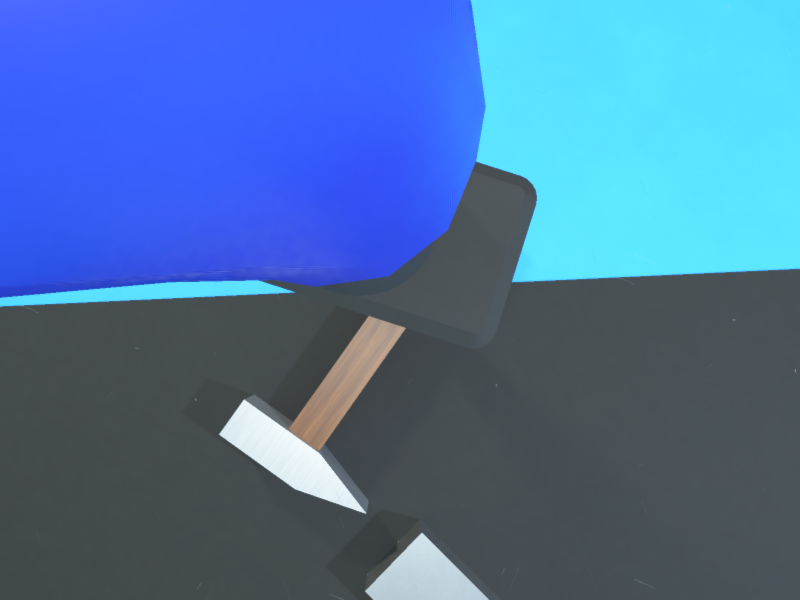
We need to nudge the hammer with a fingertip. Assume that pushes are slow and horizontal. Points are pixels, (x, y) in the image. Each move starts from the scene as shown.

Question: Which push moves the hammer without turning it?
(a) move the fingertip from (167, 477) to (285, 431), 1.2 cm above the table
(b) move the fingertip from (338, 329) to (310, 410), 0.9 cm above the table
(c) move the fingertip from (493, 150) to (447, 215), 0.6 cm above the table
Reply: (c)

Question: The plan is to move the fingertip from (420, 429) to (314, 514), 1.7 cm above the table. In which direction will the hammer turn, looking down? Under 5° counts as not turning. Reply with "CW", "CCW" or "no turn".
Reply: CW

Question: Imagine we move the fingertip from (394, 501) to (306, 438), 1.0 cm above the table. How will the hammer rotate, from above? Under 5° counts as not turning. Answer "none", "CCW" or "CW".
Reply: none
